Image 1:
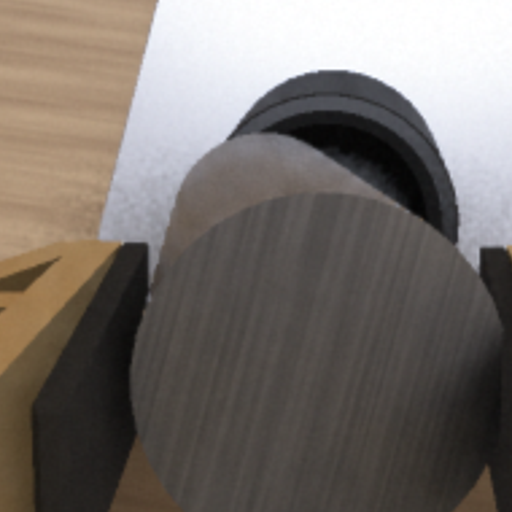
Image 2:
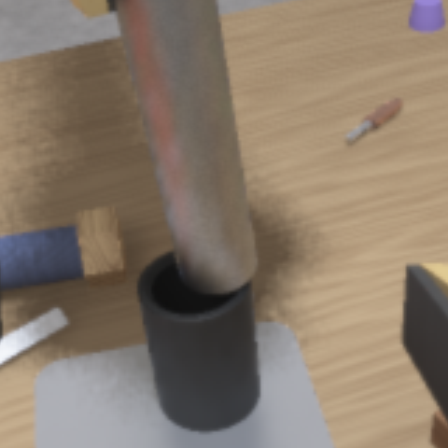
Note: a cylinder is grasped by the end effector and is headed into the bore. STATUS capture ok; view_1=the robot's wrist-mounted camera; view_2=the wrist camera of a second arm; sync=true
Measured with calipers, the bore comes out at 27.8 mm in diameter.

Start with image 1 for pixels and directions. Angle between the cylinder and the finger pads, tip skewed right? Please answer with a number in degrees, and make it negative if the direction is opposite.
-5
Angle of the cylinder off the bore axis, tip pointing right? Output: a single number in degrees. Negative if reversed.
-5
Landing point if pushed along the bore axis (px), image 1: (265, 221)
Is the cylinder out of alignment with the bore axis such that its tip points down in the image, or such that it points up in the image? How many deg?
Down, 4 degrees
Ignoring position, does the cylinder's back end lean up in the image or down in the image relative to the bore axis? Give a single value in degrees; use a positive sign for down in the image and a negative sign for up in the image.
-4
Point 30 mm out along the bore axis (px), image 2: (183, 203)
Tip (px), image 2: (218, 265)
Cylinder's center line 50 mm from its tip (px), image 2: (193, 139)
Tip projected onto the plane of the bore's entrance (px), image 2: (219, 272)
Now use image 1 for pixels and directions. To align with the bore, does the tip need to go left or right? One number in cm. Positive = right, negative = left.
0.9
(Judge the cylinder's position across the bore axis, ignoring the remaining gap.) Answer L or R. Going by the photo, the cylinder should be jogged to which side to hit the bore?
R
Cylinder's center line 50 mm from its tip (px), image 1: (278, 264)
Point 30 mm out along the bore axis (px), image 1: (322, 262)
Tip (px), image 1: (263, 224)
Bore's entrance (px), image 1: (327, 224)
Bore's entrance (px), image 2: (193, 280)
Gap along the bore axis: 0.3 cm
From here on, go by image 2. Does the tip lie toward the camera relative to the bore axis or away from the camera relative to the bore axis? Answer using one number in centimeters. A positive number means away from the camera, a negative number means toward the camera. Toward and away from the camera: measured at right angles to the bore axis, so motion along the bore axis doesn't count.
0.2
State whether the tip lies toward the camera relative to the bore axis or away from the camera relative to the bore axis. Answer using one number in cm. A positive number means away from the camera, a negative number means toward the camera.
0.2
